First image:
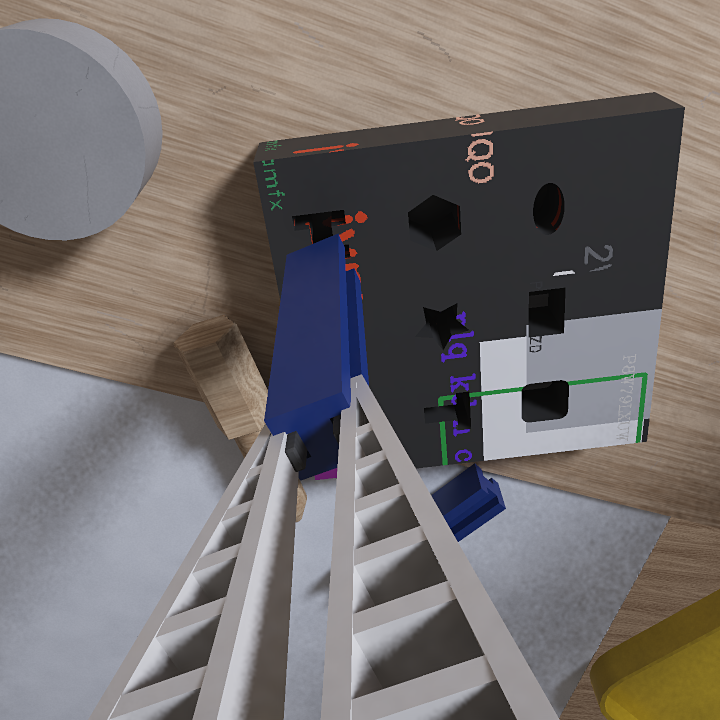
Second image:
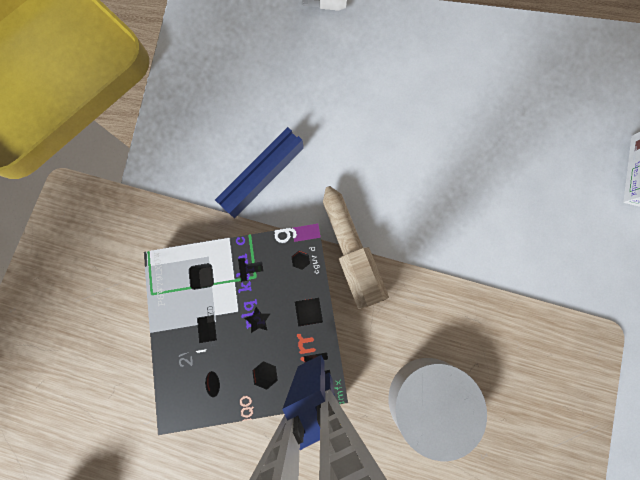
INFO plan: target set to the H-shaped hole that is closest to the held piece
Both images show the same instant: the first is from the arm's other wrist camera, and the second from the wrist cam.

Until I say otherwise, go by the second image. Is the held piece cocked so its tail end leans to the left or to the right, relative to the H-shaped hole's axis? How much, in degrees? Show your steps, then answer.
Tip at [315, 372]
50 mm back along its center line: [312, 397]
If it were straight, that would be at [312, 396]
The difference has a component of 0.4 px to the right
At about 2.21 px/mm, that's 0.4 / 2.21 = 0.2 mm
Its tail end leans asin(0.2 / 50) = 0° that way
Answer: 0°
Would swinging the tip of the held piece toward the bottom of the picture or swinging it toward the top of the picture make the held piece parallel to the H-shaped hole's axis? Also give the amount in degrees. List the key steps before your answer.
Tip at [315, 372]
50 mm back along its center line: [312, 397]
If it were straight, that would be at [312, 396]
The difference has a component of 0.6 px toward the bottom of the picture
At about 2.35 px/mm, that's 0.6 / 2.35 = 0.3 mm
Its tail end leans asin(0.3 / 50) = 0° that way
Answer: 0°
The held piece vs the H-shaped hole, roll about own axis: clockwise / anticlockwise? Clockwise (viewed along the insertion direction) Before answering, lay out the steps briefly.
Across its tip, its midline runs from [303, 378] to [326, 367]
Matched to the H-shaped hole, that would run from [302, 375] to [328, 370]
So it's rolled about 16° anticlockwise
Answer: Anticlockwise
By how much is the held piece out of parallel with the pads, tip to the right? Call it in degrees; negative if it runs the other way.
-2
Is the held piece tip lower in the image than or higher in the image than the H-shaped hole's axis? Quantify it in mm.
Higher, 0.5 mm
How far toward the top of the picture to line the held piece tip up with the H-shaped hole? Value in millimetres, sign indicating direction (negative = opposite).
-0.5
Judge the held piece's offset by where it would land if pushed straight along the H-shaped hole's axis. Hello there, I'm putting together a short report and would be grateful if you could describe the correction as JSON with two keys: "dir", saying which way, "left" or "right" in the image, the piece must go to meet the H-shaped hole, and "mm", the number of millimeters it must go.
{"dir": "right", "mm": 0.8}
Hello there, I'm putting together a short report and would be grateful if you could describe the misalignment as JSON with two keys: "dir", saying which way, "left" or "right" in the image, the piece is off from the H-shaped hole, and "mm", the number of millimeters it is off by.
{"dir": "left", "mm": 0.8}
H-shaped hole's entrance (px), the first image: [321, 237]
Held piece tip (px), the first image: [324, 268]
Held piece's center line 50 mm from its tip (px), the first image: [322, 358]
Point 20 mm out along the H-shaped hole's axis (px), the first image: [321, 263]
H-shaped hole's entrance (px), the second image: [317, 366]
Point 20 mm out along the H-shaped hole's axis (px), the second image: [316, 373]
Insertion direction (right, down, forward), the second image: [0.02, 0.17, 0.99]
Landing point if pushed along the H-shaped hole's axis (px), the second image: [316, 365]
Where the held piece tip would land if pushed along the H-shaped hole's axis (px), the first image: [324, 239]
